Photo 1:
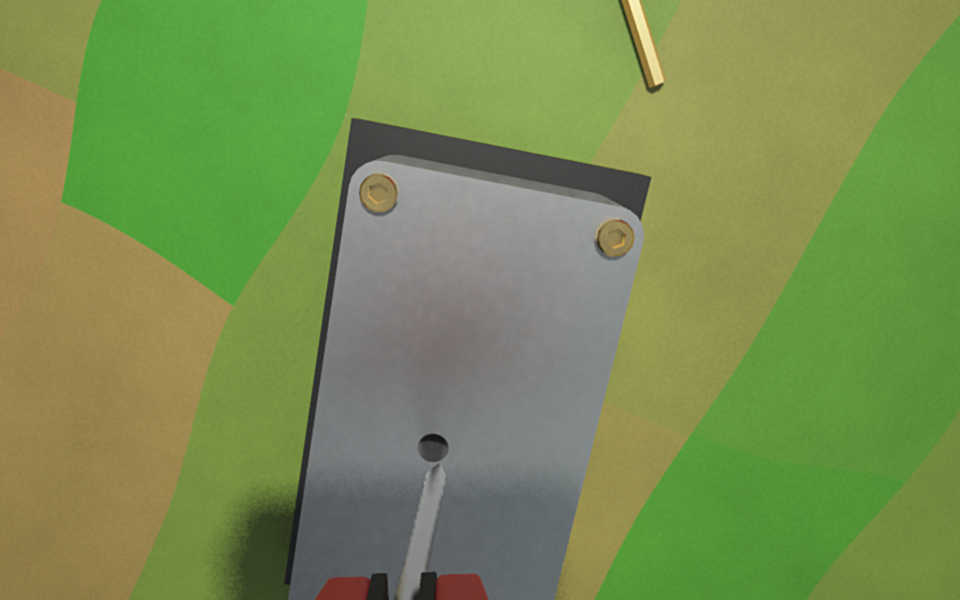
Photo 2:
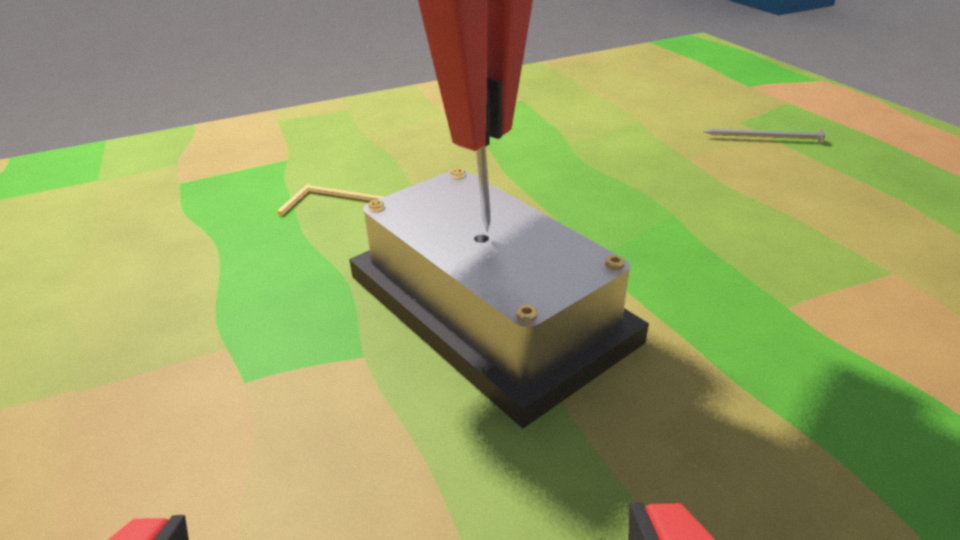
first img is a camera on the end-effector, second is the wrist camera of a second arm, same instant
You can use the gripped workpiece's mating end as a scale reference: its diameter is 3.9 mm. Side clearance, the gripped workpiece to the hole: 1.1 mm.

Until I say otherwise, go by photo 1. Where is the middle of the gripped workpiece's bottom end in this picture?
(439,464)
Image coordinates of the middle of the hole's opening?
(433,447)
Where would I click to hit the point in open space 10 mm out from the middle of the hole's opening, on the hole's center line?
(430,472)
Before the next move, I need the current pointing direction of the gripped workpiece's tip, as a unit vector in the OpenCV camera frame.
[0.05, -0.22, 0.97]
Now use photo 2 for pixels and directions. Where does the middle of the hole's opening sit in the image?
(481,238)
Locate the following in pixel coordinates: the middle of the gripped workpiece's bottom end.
(487,231)
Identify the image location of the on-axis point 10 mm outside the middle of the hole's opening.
(481,216)
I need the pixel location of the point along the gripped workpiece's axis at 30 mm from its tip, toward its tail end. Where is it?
(481,161)
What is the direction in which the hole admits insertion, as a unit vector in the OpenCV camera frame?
[0.03, 0.81, 0.59]
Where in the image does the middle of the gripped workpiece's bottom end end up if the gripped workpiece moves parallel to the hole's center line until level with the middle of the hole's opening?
(487,238)
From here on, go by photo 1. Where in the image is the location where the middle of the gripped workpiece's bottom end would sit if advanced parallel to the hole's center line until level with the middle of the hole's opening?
(439,456)
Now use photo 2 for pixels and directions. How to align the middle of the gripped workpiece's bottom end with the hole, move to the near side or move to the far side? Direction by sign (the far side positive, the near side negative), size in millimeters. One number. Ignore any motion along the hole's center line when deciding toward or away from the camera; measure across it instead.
0.2
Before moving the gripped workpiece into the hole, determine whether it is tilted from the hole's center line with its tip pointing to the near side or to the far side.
far side
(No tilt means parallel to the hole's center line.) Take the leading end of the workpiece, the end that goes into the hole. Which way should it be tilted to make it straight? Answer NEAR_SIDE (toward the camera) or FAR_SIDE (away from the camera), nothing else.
NEAR_SIDE
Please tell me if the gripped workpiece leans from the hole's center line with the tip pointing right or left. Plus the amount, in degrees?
right, 3 degrees
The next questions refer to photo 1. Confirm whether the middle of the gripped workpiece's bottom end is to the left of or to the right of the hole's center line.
right
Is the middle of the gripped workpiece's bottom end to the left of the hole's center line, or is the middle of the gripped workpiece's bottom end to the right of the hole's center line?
right
